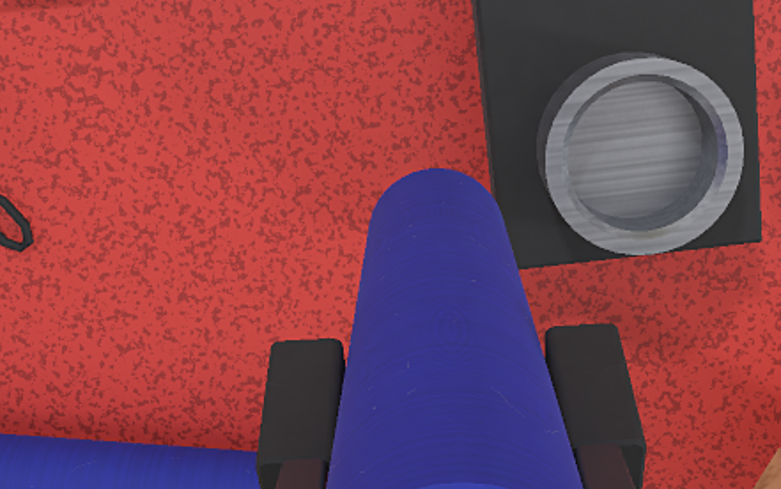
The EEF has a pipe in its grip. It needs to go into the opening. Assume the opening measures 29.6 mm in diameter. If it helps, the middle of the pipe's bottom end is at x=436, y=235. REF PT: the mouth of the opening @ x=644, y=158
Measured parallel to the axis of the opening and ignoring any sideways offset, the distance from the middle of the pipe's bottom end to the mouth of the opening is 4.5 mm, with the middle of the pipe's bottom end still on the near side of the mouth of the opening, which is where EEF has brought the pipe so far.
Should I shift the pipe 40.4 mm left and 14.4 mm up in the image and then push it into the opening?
Not yet. That move goes the wrong way. Swing the pipe's tail end 2 degrees up in the image, pivoting on its tip. Move the pipe 40.4 mm right and 14.4 mm up in the image. Then push it straight in.
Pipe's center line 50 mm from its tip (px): x=441, y=321
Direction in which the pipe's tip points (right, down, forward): [0.01, -0.32, 0.95]
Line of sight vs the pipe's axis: 15 degrees
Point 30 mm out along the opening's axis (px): x=677, y=186
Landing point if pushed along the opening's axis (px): x=436, y=230
